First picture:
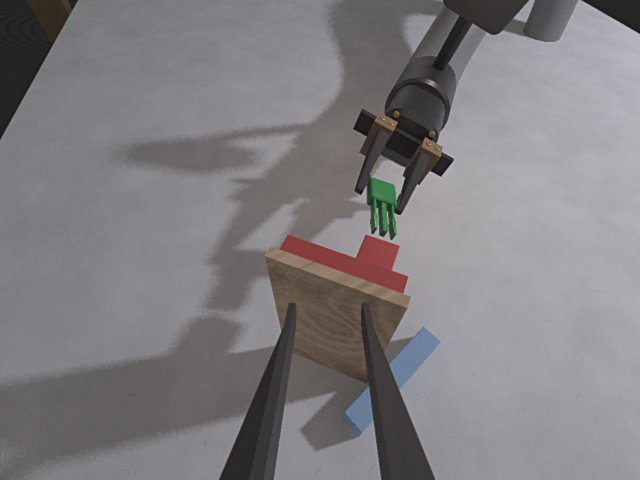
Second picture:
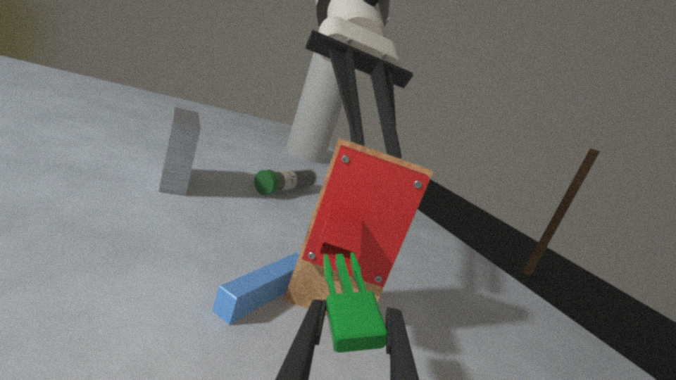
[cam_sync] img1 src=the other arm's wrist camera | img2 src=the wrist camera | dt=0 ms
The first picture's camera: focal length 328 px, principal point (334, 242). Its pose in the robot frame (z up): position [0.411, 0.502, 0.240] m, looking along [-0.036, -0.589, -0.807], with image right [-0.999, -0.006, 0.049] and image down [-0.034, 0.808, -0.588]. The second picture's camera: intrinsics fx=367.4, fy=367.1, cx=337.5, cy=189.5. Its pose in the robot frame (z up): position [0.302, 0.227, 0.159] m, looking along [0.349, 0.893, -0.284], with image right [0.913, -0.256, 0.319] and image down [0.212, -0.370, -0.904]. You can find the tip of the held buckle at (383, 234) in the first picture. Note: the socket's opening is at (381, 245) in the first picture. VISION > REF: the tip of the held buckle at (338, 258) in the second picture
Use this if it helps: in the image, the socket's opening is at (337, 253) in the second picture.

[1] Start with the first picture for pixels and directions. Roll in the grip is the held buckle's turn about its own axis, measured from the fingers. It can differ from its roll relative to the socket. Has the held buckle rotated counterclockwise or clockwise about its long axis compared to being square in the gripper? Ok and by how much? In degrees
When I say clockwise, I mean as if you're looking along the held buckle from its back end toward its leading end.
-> 1° clockwise
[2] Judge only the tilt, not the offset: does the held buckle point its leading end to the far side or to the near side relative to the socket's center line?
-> Near side
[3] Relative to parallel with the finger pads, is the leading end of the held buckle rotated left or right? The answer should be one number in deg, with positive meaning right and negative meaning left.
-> 16
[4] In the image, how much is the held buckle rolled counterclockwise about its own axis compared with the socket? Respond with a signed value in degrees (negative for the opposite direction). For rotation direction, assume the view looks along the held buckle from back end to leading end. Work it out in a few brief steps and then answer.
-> Across its leading end, its midline runs from (373, 230) to (394, 237)
Matched to the socket, that would run from (372, 232) to (395, 235)
So it's rolled about 16° counterclockwise
Answer: 16
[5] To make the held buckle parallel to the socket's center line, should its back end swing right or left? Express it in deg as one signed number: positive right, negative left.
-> 17
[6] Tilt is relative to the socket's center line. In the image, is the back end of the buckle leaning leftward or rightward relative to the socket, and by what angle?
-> Leftward, 17°
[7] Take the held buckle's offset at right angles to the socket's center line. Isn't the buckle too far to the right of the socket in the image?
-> No
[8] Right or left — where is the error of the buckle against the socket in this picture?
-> Left
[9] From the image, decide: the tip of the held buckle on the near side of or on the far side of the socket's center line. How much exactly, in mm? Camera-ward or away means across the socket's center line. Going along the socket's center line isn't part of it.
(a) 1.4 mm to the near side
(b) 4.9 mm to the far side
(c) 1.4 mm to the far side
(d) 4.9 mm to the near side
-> a
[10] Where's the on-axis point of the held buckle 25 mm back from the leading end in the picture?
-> (382, 207)
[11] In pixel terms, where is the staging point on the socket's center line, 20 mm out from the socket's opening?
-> (389, 222)
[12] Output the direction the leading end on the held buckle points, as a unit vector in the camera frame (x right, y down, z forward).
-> [-0.06, 0.73, -0.68]
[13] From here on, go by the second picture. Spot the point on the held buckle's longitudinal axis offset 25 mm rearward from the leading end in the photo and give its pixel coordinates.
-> (348, 294)
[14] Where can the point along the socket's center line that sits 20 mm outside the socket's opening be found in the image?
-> (333, 272)
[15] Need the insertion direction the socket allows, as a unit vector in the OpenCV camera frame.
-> [0.09, -0.27, 0.96]
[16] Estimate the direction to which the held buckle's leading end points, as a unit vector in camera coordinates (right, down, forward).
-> [-0.16, -0.46, 0.87]
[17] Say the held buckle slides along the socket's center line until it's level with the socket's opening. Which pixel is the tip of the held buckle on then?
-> (340, 251)
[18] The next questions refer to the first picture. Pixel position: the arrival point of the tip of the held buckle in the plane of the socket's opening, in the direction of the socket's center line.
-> (380, 243)
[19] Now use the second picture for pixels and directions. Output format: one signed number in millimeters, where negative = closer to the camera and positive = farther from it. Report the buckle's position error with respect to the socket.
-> -1.3
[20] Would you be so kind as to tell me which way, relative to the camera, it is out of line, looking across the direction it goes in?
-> Toward the camera
